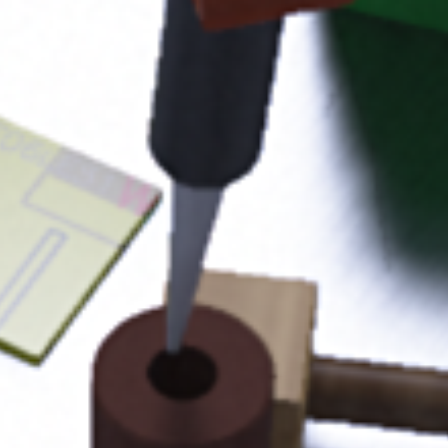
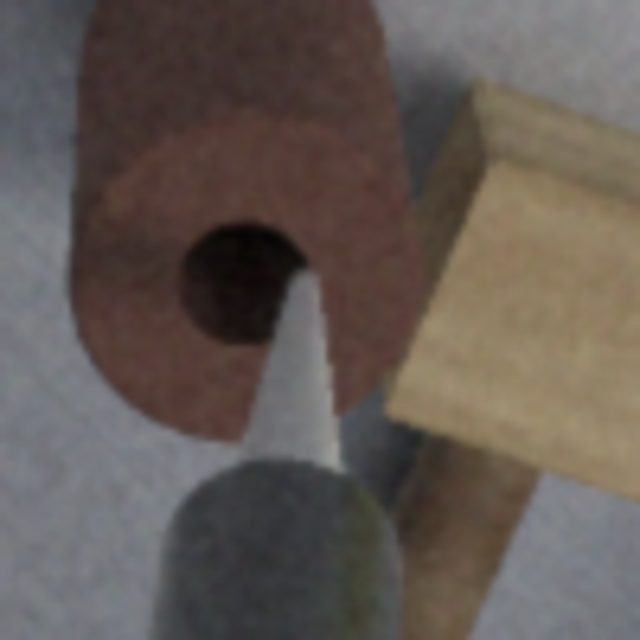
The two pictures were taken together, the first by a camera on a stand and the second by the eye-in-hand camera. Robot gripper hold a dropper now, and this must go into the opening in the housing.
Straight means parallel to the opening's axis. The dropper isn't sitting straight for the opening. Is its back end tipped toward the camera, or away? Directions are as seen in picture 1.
Toward

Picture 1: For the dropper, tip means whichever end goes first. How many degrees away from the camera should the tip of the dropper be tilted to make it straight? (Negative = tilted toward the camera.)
-2.8°

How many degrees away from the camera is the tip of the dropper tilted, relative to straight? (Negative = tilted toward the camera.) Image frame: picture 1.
2.8°

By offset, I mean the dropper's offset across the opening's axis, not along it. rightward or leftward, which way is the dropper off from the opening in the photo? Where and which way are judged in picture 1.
leftward

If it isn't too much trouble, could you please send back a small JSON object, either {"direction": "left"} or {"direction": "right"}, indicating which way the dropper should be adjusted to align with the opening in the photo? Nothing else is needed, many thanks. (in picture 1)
{"direction": "right"}

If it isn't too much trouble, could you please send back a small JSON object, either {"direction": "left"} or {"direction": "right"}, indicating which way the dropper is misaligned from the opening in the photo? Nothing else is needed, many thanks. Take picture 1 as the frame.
{"direction": "left"}

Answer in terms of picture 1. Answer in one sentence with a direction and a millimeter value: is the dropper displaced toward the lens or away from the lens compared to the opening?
It is displaced 2.5 mm away from the lens.

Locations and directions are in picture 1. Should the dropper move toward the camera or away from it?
toward

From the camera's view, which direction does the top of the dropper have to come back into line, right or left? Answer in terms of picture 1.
Left

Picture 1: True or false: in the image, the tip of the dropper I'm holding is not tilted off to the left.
False
